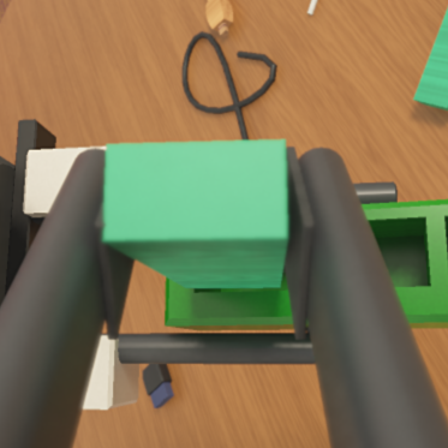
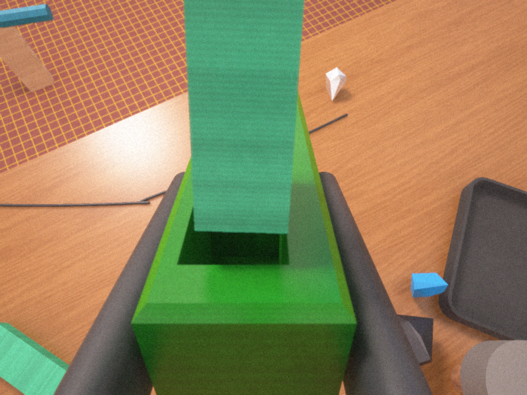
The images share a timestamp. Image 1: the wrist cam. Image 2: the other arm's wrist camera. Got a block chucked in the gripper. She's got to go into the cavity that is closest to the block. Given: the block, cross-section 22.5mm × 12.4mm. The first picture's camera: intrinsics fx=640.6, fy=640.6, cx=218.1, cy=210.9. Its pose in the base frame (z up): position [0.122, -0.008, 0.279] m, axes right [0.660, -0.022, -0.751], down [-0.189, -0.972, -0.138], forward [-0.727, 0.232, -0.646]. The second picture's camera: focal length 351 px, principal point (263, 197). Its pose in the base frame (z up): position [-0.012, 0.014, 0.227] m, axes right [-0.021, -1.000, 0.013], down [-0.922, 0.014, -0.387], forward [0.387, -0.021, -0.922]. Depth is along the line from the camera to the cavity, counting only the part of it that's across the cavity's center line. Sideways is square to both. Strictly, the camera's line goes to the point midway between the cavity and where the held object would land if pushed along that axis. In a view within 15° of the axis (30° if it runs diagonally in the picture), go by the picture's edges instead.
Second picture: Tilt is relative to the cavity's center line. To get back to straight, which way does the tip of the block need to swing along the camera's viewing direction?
Away from the camera
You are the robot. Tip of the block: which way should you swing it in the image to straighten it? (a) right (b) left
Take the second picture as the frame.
a
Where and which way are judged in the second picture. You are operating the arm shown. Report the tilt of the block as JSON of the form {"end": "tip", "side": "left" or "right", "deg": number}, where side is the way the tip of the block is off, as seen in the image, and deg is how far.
{"end": "tip", "side": "left", "deg": 3}
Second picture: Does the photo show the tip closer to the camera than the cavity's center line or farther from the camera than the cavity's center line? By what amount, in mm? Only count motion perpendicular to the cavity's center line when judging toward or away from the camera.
2.1 mm closer
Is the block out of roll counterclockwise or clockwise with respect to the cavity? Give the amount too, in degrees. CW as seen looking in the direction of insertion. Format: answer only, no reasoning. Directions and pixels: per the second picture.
0°
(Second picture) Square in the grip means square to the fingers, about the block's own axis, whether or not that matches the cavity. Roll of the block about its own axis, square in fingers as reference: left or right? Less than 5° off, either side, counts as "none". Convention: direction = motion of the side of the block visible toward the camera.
none
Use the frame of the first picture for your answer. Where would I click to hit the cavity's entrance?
(244, 258)
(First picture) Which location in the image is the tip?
(233, 262)
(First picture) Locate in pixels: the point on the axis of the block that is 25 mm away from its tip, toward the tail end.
(225, 248)
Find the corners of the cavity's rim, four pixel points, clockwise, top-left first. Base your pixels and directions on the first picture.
(194, 229), (296, 223), (298, 290), (194, 292)
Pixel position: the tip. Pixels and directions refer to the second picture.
(245, 199)
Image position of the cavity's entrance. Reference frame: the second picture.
(238, 209)
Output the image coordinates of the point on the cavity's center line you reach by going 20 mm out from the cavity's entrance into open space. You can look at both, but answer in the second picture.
(232, 95)
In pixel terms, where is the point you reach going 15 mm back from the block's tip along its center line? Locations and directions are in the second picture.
(246, 105)
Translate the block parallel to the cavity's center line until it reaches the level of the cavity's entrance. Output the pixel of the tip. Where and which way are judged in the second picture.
(245, 217)
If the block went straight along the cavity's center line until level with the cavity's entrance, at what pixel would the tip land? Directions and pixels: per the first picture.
(236, 264)
